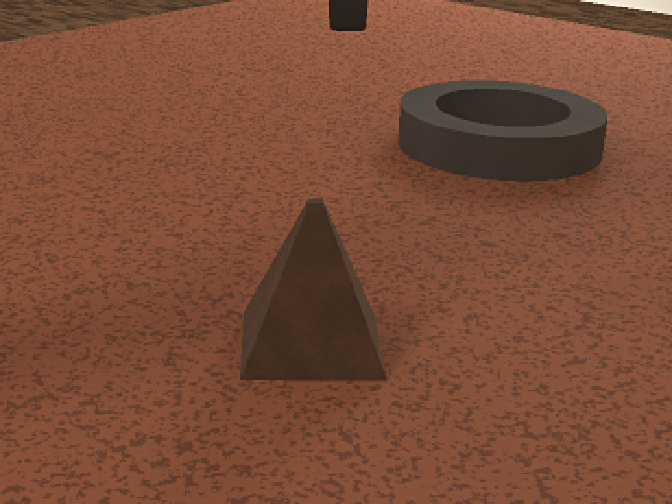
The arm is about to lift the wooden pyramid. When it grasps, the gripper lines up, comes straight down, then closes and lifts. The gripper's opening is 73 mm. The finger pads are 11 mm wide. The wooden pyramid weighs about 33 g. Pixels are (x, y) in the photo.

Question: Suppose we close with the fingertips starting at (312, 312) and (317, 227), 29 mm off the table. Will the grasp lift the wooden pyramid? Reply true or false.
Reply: true
